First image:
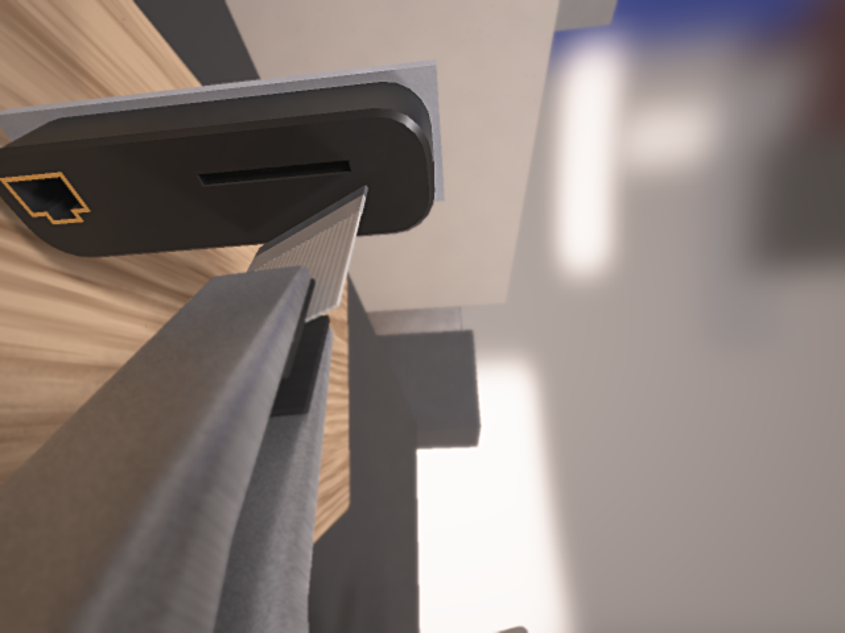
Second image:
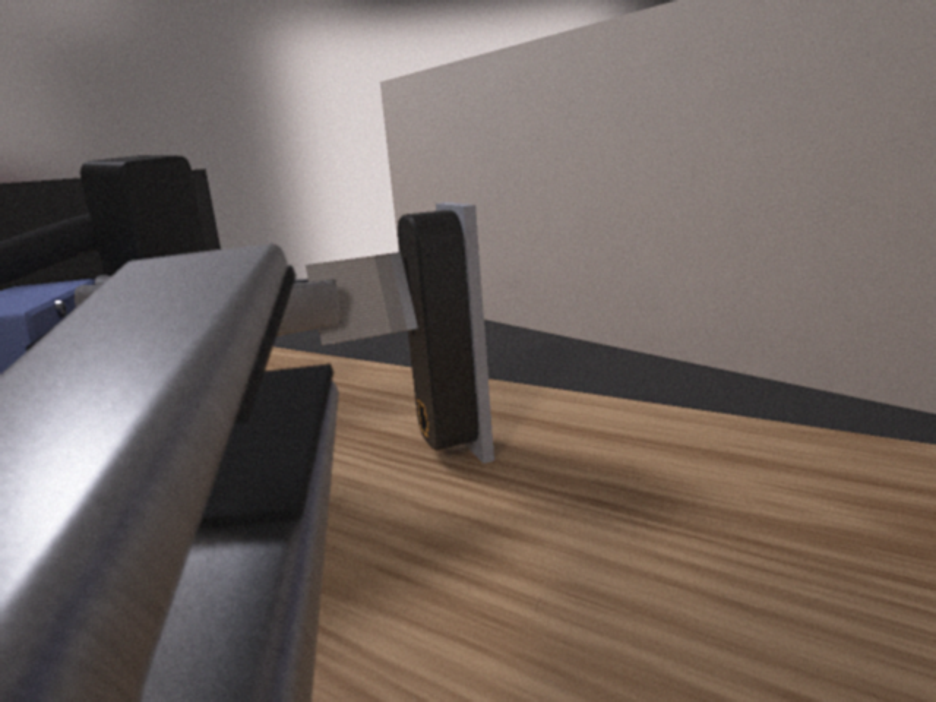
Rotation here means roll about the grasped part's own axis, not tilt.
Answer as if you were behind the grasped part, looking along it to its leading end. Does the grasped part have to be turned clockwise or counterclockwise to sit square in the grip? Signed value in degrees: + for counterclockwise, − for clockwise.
-23
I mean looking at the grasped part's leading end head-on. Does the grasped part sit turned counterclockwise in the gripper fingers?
No
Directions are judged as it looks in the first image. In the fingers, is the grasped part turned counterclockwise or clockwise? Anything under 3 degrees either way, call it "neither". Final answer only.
Counterclockwise
